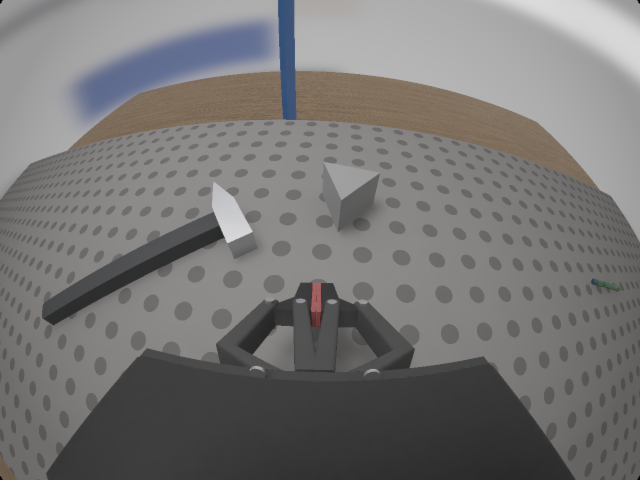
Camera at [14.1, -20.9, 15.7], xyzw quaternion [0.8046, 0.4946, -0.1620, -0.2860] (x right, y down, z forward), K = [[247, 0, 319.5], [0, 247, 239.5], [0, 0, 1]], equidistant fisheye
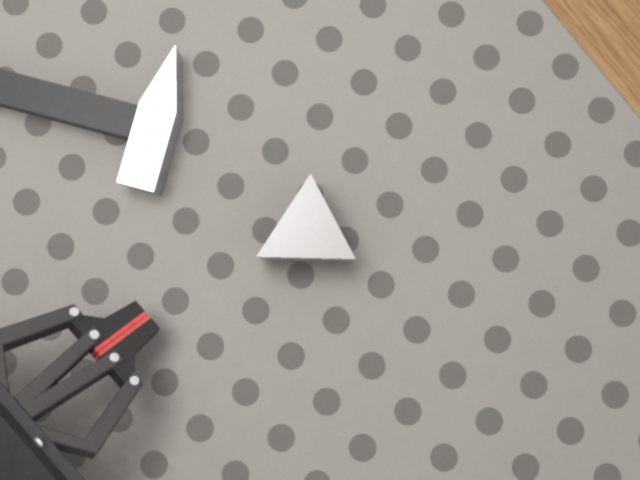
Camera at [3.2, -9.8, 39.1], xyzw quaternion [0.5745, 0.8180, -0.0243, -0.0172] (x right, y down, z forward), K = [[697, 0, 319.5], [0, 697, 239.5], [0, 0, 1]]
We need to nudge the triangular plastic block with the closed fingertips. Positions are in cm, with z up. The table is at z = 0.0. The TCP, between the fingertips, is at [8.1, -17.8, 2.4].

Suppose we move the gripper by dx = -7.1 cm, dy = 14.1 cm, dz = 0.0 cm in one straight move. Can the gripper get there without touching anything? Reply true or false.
true

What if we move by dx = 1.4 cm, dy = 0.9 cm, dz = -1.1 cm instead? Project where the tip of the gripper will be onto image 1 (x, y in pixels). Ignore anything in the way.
[339, 309]

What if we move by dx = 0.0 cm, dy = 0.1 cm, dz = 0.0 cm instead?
[318, 288]

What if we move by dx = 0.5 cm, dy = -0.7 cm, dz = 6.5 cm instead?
[306, 227]

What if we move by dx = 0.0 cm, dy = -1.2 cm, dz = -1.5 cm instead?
[300, 307]

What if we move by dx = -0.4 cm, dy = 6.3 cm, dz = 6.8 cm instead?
[425, 167]

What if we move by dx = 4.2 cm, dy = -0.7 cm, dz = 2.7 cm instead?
[347, 344]
